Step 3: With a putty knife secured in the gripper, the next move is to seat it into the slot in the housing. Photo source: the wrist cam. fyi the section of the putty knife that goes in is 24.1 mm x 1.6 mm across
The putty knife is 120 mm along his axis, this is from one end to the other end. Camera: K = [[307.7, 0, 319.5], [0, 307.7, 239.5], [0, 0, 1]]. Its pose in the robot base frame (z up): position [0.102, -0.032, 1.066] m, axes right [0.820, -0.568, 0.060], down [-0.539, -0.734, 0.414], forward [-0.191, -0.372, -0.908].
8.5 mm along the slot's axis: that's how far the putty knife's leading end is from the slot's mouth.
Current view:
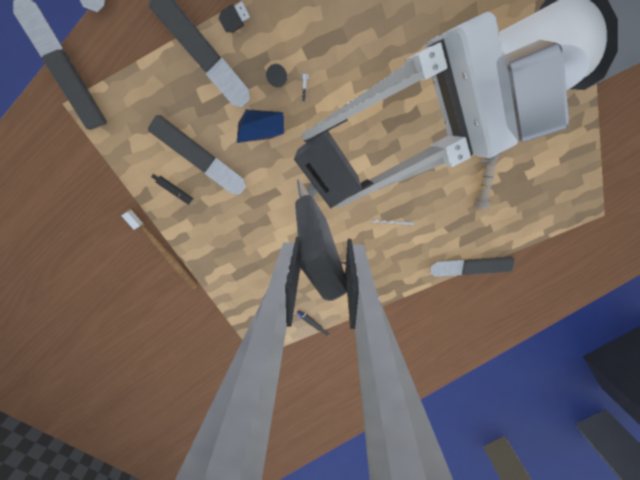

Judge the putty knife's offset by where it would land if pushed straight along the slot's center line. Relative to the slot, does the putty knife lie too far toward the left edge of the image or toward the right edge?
It lies too far toward the left edge.

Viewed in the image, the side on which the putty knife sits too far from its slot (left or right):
Left

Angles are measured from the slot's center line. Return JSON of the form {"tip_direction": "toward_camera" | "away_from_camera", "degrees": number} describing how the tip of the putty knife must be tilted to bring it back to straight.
{"tip_direction": "toward_camera", "degrees": 6}

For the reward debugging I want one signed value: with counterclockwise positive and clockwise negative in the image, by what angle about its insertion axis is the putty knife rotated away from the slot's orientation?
-5°

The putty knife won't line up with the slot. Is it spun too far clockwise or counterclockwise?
It's spun 5° too far clockwise.

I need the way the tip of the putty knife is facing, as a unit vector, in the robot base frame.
[-0.03, 0.02, -1.00]

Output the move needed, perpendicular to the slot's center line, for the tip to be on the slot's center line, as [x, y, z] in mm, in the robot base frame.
[10.2, 1.0, 1.2]

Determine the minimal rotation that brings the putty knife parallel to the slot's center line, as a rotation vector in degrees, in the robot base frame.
[0, -9, 0]

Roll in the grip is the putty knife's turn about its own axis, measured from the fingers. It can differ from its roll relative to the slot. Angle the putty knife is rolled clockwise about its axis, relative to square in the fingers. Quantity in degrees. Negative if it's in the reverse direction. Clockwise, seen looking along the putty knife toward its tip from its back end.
-32

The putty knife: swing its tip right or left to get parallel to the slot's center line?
right

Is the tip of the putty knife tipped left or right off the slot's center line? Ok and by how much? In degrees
6° left

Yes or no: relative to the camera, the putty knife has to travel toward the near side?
Yes

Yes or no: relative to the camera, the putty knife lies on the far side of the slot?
Yes

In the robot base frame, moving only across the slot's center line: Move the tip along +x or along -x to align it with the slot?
+x

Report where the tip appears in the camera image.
(306, 191)

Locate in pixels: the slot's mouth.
(317, 178)

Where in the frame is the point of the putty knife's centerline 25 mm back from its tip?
(308, 201)

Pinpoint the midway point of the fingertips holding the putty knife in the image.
(323, 254)

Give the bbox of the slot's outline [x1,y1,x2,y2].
[305, 162, 329, 193]

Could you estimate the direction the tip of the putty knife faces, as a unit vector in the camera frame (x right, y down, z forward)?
[-0.10, -0.41, 0.91]

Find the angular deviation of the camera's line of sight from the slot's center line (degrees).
18

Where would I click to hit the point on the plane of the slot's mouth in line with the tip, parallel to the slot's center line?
(307, 187)
